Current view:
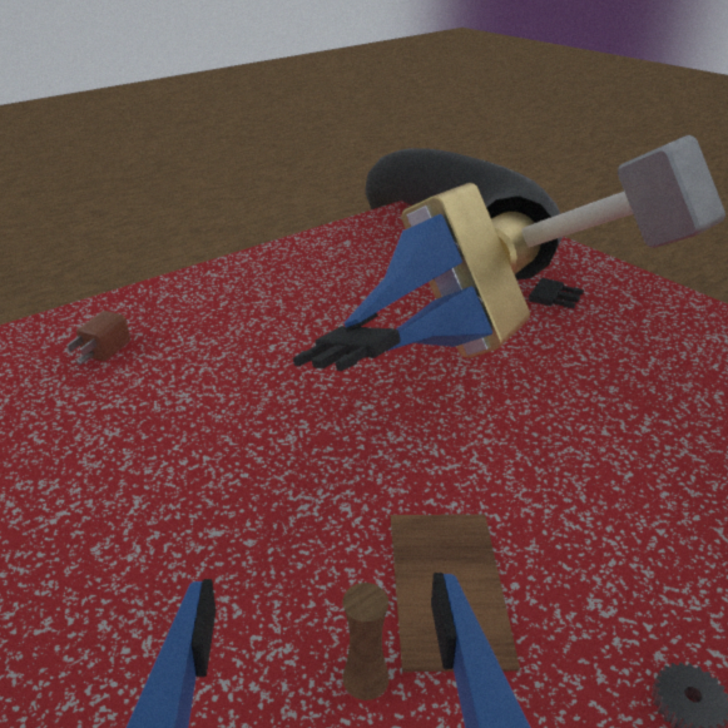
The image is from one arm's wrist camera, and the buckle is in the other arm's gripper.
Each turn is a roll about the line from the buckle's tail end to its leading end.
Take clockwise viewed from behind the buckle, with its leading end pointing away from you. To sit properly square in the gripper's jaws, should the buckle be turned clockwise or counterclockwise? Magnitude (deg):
clockwise, 16.6 degrees
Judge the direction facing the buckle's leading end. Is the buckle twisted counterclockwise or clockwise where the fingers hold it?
clockwise
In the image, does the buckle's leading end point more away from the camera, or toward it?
toward
